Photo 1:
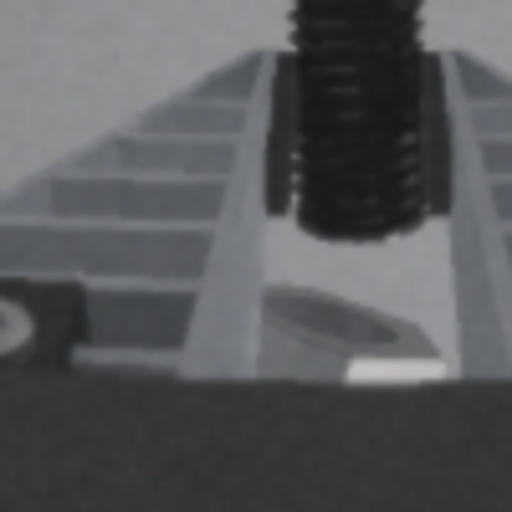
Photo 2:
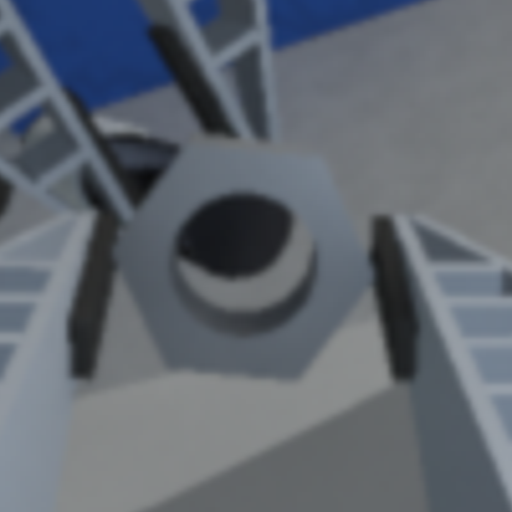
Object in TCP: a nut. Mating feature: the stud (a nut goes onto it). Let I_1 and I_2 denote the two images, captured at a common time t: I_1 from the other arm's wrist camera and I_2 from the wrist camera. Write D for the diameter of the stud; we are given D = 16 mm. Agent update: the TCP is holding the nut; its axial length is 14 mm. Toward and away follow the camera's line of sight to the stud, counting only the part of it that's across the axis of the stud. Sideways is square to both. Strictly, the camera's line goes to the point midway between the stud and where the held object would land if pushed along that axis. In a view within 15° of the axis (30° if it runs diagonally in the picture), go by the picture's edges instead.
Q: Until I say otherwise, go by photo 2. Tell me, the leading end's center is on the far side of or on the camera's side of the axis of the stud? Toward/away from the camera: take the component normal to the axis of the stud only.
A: Camera's side
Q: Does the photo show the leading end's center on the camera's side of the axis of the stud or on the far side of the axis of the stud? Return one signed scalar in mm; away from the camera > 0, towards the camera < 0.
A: -3
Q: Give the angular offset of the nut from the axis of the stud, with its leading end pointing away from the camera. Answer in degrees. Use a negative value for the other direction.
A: 19
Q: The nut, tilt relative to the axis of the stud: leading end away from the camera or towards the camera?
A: Away
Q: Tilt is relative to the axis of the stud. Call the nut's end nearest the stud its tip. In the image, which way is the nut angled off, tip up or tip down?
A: Tip up
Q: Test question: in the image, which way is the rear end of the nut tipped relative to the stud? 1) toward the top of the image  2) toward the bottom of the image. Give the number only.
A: 2
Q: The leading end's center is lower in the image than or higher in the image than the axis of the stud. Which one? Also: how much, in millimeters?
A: Lower, 2 mm
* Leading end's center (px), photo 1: [331, 318]
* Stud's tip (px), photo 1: [360, 221]
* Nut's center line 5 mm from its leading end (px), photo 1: [319, 357]
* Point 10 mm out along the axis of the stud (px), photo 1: [363, 299]
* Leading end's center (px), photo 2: [243, 244]
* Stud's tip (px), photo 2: [240, 222]
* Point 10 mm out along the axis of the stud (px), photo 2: [268, 233]
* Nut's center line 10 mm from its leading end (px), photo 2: [243, 259]
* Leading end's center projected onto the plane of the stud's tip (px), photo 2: [211, 230]
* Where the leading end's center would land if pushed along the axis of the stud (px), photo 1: [328, 226]
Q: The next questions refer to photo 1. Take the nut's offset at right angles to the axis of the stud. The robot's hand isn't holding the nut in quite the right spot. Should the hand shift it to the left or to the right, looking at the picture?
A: It should shift it to the right.
